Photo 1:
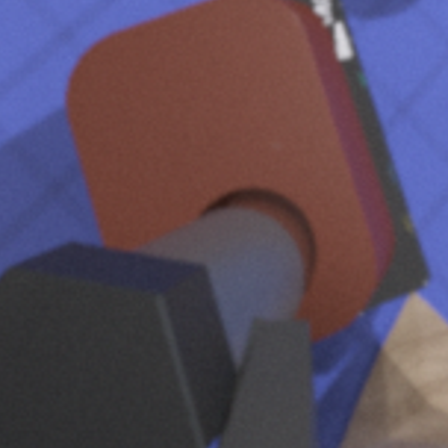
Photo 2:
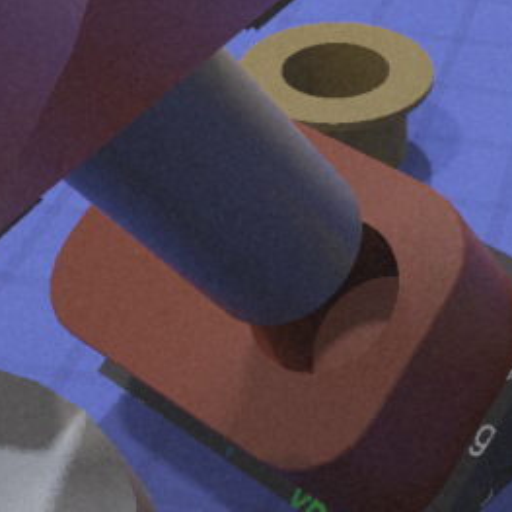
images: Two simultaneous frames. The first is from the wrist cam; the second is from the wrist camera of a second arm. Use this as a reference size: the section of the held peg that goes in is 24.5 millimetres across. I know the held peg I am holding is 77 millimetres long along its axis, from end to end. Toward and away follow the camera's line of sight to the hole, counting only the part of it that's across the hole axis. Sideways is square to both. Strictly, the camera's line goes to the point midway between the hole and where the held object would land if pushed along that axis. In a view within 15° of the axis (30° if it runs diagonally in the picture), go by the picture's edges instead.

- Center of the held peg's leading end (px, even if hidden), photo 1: [234, 280]
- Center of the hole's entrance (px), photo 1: [250, 256]
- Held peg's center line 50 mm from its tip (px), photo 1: [135, 357]
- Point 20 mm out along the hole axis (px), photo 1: [221, 276]
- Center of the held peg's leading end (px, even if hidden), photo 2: [287, 247]
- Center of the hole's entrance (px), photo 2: [322, 292]
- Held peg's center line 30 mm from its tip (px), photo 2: [188, 152]
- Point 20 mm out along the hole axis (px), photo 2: [265, 239]
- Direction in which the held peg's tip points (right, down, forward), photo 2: [0.34, 0.55, 0.76]
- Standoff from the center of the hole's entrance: 16.9 mm
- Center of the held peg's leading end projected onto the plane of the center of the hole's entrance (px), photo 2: [333, 292]
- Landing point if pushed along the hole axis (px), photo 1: [257, 263]
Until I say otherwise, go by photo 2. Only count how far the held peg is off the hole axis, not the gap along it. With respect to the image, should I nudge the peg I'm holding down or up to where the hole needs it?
down
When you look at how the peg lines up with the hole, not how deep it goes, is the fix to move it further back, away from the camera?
Yes
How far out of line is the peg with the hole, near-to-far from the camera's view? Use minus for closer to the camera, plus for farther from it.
-1.4 mm
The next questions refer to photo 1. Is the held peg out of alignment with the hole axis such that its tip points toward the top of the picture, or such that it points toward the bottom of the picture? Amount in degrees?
0 degrees
